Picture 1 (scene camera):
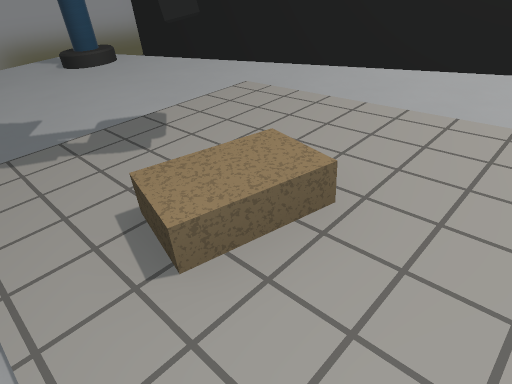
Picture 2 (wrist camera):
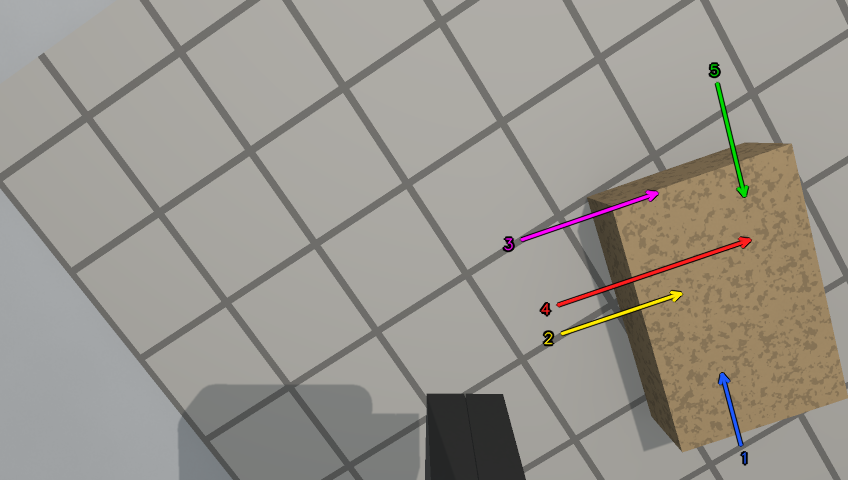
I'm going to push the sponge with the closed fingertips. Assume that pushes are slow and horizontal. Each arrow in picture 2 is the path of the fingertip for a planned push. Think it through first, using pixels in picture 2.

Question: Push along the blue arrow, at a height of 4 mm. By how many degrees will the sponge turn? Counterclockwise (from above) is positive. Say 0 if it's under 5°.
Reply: Center of mass: (714, 294)
Path: (740, 444) to (722, 374)
Looking along the push, its line passes 1 mm left of the center of mass.
That leaves almost no lever to turn it.
Answer: 0
